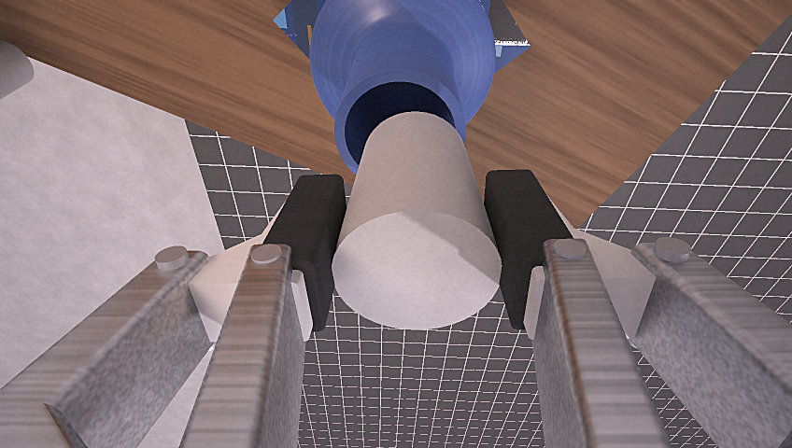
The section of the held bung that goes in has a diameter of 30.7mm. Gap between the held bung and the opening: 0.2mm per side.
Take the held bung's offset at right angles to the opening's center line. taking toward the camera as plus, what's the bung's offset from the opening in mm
-4.6 mm

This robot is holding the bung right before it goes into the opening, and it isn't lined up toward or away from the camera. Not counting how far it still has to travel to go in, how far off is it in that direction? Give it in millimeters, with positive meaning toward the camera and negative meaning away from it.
-4.6 mm

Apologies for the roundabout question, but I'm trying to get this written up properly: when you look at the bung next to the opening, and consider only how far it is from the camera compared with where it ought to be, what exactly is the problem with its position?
It's too far from the camera

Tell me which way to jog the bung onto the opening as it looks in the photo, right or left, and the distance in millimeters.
Left, 4.0 millimeters

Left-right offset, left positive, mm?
-4.0 mm

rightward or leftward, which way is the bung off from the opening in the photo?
rightward
